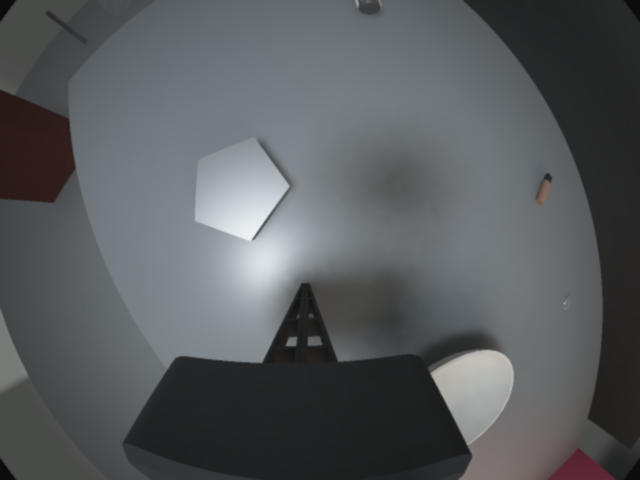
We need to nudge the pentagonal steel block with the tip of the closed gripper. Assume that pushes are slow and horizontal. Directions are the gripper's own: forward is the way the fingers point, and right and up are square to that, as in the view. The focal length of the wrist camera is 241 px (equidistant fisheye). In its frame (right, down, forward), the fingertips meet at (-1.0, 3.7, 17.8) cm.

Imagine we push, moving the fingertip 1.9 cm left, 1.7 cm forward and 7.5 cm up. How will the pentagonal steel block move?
It slides, and turns counterclockwise by about 20° (seen from above).
